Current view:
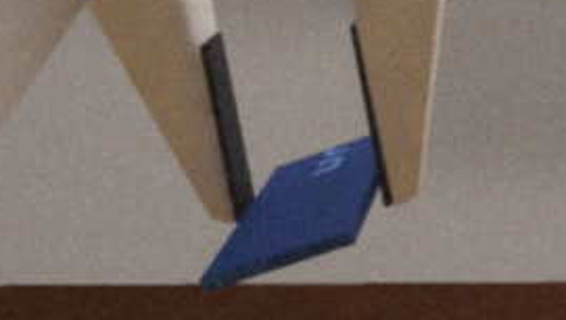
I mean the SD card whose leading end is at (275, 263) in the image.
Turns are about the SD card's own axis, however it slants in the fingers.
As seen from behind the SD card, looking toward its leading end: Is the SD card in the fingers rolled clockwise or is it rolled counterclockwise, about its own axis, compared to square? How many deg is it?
clockwise, 12 degrees
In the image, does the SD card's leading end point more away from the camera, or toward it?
toward
